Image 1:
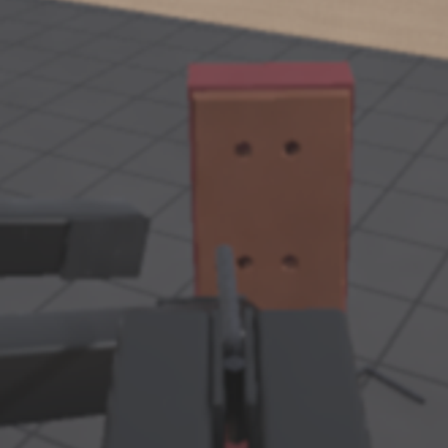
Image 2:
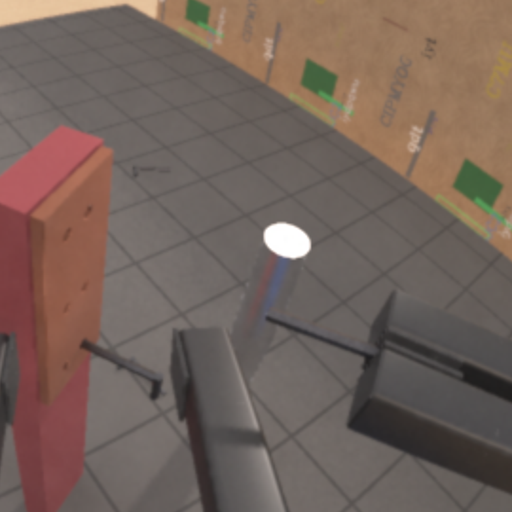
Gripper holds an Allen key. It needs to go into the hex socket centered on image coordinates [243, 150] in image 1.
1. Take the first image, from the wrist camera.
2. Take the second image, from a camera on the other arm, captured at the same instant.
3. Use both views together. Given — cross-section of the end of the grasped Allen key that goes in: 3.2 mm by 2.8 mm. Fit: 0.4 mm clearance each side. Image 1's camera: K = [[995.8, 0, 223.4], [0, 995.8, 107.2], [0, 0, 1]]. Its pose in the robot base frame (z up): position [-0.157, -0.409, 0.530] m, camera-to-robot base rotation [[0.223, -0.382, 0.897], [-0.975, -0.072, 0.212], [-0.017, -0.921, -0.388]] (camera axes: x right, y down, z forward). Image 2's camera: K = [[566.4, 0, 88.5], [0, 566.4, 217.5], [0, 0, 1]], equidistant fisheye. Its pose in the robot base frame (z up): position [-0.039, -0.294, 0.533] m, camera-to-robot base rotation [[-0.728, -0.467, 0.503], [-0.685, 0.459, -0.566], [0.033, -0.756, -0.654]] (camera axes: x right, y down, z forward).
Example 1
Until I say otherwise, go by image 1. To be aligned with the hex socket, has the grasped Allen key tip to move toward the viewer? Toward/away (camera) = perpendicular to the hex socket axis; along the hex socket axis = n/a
no
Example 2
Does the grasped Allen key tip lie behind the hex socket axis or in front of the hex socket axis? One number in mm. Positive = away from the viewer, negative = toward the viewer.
-6.2
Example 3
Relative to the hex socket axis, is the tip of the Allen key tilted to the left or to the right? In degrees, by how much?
left, 2.4°
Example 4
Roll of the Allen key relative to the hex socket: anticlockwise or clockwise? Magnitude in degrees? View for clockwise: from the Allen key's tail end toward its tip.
Hard to tell from this view: somewhere between 26.0° clockwise and 21.0° anticlockwise. A closer look or another angle would help.
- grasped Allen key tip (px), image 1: (223, 251)
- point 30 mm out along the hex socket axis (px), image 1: (247, 218)
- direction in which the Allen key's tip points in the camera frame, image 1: [-0.05, -0.39, 0.92]
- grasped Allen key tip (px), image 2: (267, 313)
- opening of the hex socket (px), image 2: (67, 234)
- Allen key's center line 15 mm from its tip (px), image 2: (332, 337)
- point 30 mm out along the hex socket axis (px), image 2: (178, 281)
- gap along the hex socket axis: 51.8 mm
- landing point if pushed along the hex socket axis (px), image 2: (58, 226)
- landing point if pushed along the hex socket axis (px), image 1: (222, 124)
